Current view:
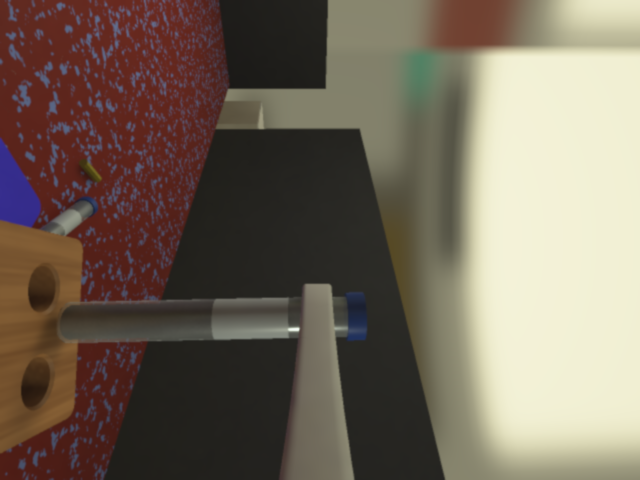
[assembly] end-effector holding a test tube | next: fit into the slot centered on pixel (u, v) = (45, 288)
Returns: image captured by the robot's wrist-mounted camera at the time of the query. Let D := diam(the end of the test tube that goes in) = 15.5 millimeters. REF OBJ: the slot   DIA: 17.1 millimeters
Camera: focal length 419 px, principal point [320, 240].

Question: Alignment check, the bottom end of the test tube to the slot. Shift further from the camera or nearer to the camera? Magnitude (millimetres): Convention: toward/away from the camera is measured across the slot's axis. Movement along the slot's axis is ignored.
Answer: 9 mm nearer

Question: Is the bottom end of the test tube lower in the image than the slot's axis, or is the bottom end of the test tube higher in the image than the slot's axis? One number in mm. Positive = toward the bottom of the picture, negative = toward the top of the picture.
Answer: 13

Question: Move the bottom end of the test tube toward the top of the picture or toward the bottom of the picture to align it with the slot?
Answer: up
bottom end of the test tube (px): [66, 322]
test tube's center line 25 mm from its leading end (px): [132, 321]
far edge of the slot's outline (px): [58, 289]
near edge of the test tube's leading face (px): [56, 323]
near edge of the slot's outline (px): [30, 288]
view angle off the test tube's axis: 62 degrees
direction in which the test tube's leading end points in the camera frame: [-1.00, 0.01, -0.04]
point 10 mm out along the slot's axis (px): [72, 288]
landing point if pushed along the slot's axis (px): [57, 322]
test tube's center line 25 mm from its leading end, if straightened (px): [132, 321]
